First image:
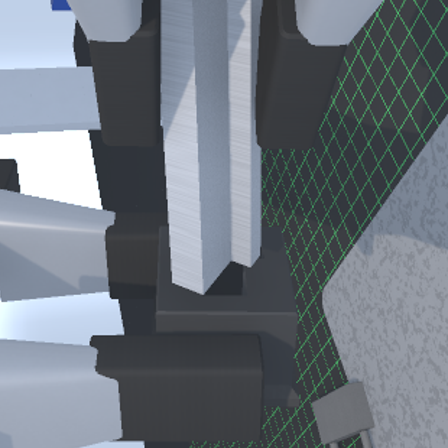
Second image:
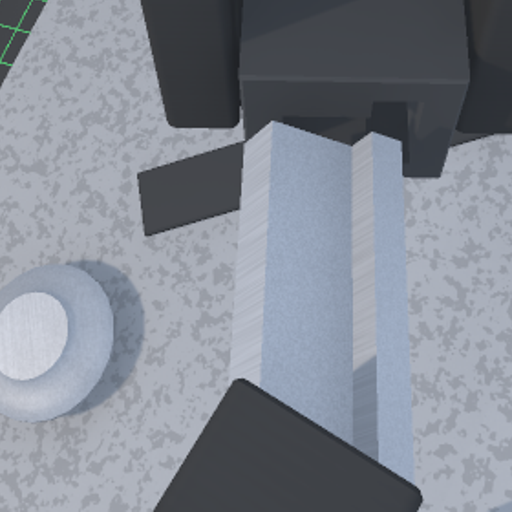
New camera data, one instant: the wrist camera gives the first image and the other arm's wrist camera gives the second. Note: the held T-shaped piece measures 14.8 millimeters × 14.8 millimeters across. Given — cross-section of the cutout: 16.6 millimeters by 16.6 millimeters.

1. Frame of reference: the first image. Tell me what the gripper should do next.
Swing the held T-shaped piece's tail end 2° to the right, pivoting on its tip. Roll it 31° anticlockwise, as seen from its tail end. Shift the held T-shaped piece 3.0 mm to the right and 4.6 mm away from the viewer. Then push it straight in.
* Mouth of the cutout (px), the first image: [223, 265]
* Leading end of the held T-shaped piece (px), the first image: [207, 264]
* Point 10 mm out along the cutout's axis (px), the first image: [224, 224]
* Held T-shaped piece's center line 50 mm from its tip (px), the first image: [199, 19]
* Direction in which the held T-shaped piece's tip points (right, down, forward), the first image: [0.05, 0.89, 0.46]
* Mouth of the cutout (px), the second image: [348, 133]
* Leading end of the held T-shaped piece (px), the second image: [312, 150]
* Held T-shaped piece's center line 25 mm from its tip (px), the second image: [308, 364]
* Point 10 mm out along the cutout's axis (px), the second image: [349, 209]
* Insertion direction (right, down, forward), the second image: [0.01, -0.85, 0.53]
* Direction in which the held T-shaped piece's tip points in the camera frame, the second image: [0.02, -0.82, 0.57]
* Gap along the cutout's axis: 3.9 mm
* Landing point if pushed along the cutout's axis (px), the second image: [313, 120]
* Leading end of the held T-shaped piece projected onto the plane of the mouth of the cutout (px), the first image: [207, 281]

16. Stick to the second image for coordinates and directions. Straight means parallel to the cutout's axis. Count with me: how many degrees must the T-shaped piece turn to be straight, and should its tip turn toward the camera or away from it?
2 degrees, toward the camera.

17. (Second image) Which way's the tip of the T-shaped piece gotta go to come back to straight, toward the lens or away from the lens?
Toward
